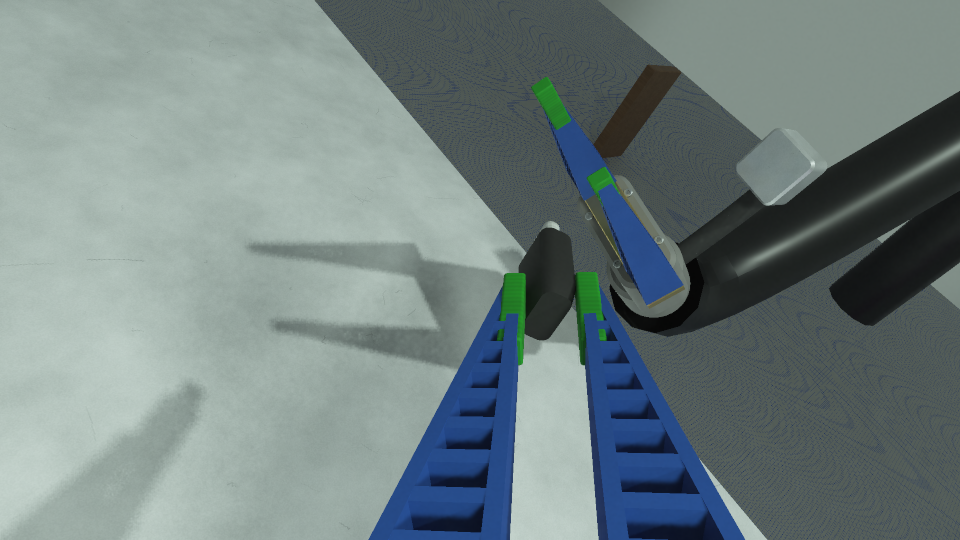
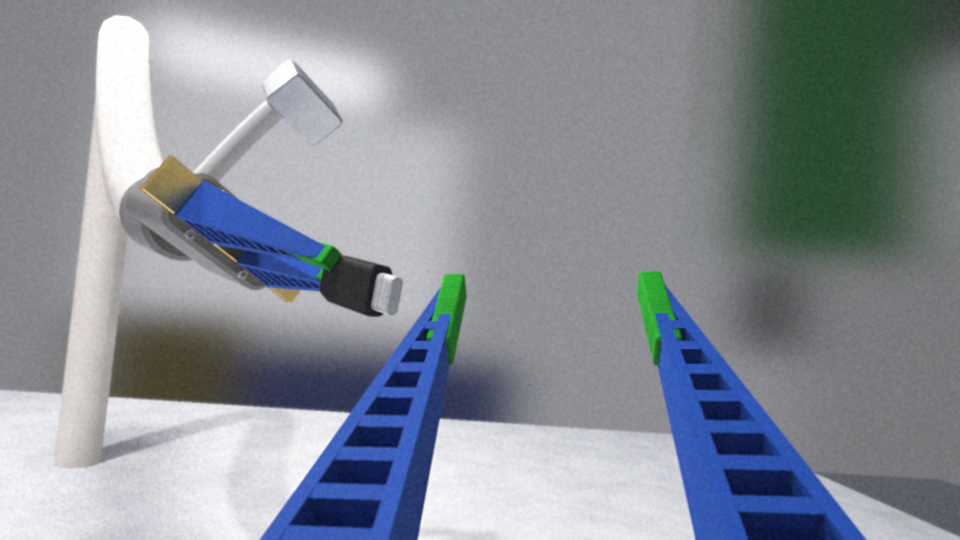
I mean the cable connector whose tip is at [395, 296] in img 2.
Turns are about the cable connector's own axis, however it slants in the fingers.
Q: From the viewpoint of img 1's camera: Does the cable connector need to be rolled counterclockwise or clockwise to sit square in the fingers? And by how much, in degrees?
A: 30° counterclockwise
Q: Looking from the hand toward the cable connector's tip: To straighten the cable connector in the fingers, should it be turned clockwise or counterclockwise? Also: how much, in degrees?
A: 30° counterclockwise
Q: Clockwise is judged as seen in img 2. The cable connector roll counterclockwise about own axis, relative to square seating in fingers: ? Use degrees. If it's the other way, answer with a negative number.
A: 30
